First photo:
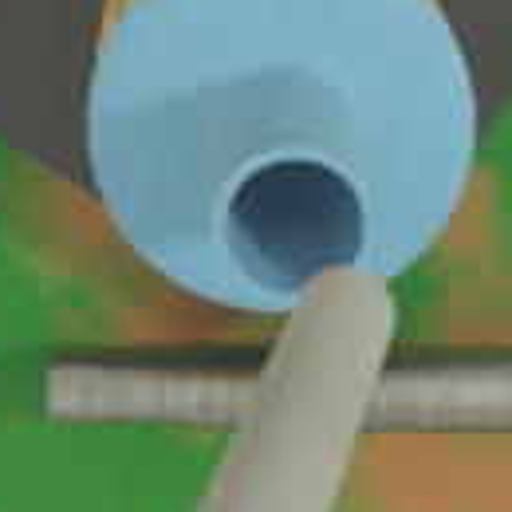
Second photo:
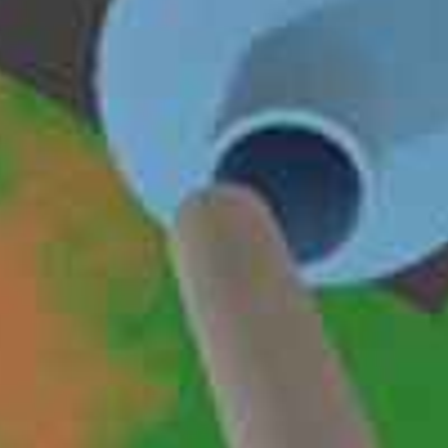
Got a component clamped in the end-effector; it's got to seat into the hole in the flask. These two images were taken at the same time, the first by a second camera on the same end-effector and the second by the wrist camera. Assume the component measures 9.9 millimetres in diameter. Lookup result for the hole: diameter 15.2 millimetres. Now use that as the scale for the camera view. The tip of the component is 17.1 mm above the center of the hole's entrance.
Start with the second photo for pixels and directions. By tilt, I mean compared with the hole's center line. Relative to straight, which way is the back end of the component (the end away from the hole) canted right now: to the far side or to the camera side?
Camera side
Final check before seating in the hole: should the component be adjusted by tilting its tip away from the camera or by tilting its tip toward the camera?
It should be adjusted by tilting its tip 4.7° toward the camera.
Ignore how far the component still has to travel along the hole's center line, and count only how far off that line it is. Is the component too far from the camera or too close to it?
Too close to the camera, by 1 mm.
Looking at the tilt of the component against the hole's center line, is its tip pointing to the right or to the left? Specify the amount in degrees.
Left, 12.8°
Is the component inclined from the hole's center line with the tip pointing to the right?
No
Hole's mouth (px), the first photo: (294, 226)
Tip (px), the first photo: (346, 313)
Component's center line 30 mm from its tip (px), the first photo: (289, 452)
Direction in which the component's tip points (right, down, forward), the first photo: [0.23, -0.14, 0.96]
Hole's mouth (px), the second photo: (286, 196)
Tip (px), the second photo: (221, 234)
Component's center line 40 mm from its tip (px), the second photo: (290, 416)
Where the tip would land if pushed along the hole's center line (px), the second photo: (240, 171)
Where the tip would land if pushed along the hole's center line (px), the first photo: (335, 250)
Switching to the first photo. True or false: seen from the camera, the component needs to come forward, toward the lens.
True
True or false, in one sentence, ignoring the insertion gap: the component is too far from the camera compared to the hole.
True, it is too far from the camera.
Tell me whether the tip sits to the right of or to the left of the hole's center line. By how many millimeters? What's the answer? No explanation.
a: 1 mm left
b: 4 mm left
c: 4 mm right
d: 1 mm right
c
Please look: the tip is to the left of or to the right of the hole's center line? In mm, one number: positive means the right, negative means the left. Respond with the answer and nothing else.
4
